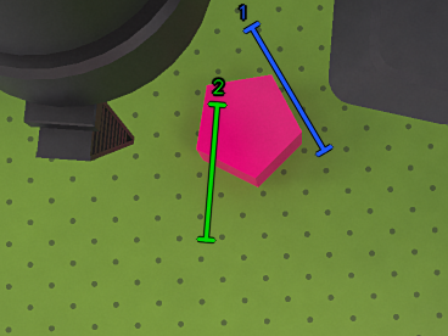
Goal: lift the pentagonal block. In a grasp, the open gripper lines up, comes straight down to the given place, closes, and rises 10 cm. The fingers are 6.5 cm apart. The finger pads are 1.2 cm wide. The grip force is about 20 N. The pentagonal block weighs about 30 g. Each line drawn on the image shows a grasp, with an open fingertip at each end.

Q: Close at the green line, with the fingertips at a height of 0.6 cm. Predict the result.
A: A finger hits the pentagonal block on the way in.
